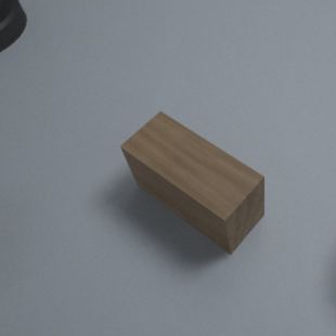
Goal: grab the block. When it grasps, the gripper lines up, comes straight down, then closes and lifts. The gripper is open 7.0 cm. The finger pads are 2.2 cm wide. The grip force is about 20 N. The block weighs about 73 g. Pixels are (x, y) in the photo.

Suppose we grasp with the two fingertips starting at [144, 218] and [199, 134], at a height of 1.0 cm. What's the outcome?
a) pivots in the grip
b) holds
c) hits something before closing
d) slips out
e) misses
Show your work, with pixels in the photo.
Way in: clear.
The fingers overlap it by 3.4 cm from their tips.
Width at the pads: 3.8 cm
Once gripped, the pads press on it about 5° from head-on.
Weight: about 73 g
Center of mass: [194, 181], 2.1 cm horizontally from the middle of where it's gripped
The pads can hold that.
Answer: b
